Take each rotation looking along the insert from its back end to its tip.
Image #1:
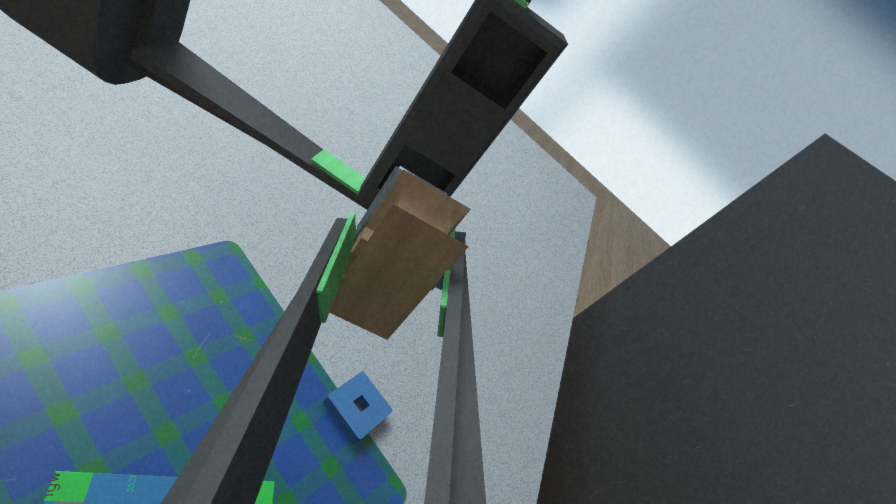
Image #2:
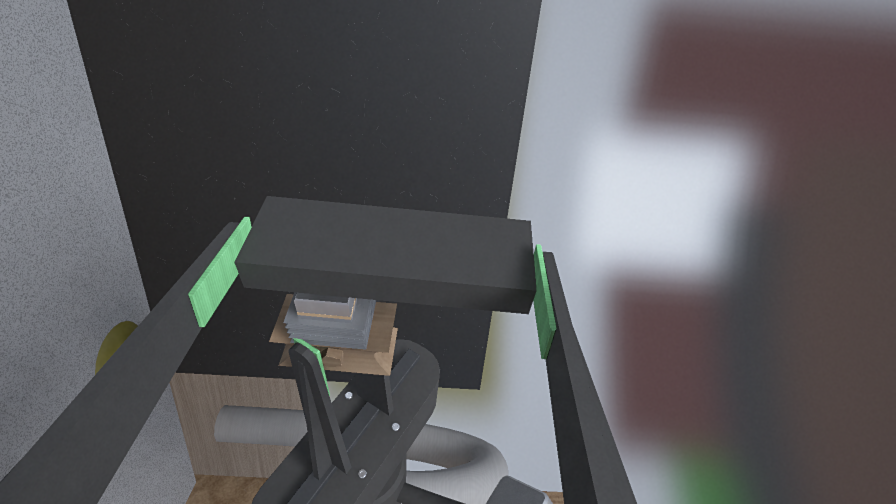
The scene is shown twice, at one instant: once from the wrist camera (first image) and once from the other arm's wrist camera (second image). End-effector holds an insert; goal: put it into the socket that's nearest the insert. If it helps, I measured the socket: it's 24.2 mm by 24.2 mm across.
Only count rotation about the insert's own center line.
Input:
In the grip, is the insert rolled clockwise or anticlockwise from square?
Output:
Clockwise
